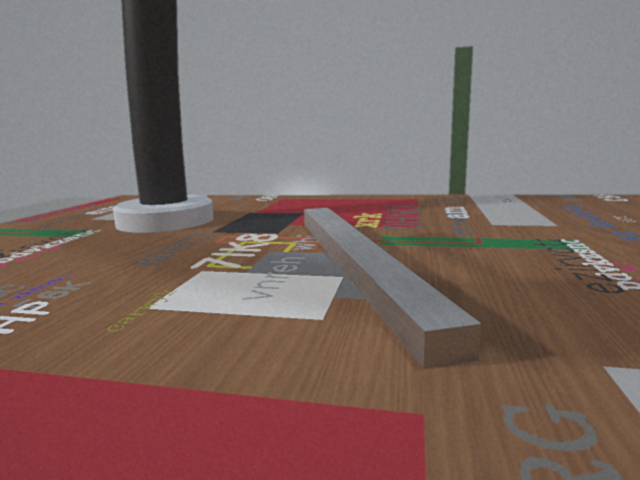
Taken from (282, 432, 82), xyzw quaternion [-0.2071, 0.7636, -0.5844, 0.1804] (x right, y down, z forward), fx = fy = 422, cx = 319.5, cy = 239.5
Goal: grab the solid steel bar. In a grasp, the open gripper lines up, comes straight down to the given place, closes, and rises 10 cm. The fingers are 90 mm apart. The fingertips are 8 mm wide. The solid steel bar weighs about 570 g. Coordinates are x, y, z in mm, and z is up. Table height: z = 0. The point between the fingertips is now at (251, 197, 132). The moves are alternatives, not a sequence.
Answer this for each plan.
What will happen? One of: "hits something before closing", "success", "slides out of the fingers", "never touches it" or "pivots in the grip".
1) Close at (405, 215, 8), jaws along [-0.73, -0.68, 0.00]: success
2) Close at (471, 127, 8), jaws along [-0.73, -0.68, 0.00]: pivots in the grip
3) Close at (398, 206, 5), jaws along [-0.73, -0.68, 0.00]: success
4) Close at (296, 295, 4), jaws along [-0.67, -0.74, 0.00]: never touches it
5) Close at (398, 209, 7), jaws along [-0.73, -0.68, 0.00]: success
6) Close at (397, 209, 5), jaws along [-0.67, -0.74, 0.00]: success
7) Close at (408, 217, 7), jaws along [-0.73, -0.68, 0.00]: success
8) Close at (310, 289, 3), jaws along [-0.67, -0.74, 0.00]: pivots in the grip
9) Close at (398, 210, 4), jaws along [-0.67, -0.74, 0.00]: success
